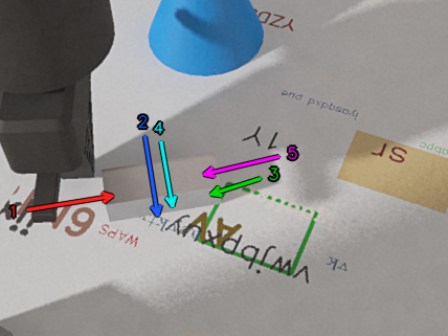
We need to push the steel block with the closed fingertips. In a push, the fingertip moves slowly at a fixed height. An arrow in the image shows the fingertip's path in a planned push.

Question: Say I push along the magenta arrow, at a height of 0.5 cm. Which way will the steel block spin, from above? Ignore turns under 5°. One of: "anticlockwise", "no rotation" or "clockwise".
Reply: no rotation
